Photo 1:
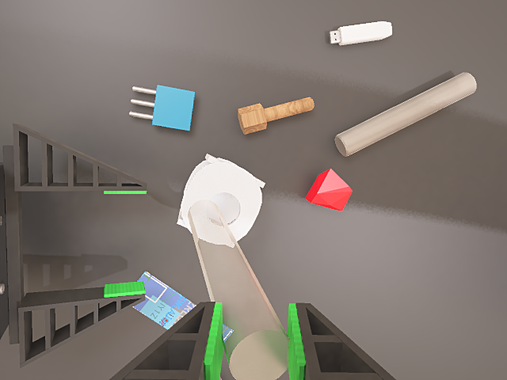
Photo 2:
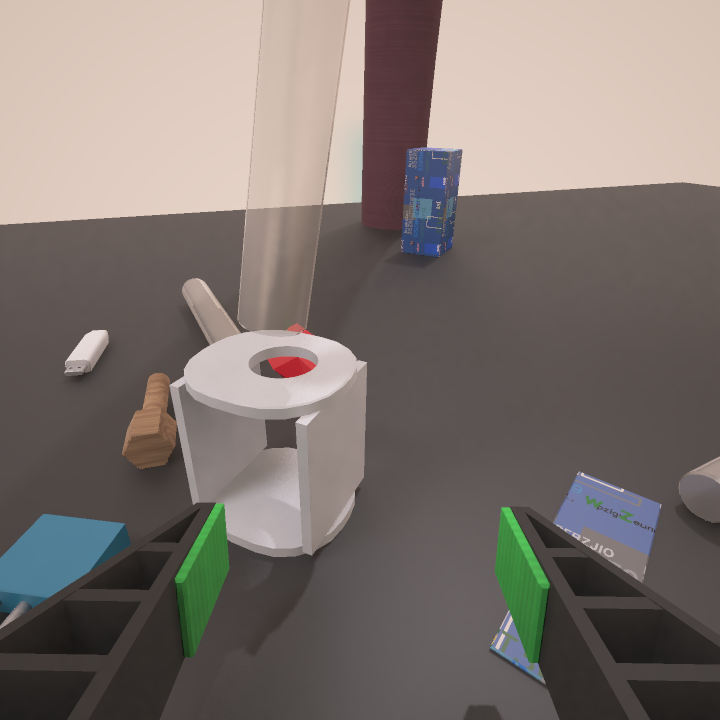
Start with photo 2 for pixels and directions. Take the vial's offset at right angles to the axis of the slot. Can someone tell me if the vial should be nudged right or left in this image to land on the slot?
It should be nudged right.

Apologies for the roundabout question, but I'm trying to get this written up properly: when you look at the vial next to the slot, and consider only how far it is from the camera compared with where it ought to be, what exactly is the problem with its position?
It's too close to the camera

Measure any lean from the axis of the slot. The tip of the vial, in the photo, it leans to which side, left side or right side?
left

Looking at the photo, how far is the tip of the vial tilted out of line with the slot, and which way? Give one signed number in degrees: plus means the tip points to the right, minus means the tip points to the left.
-10°

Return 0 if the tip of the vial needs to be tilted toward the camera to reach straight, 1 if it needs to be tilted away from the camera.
1
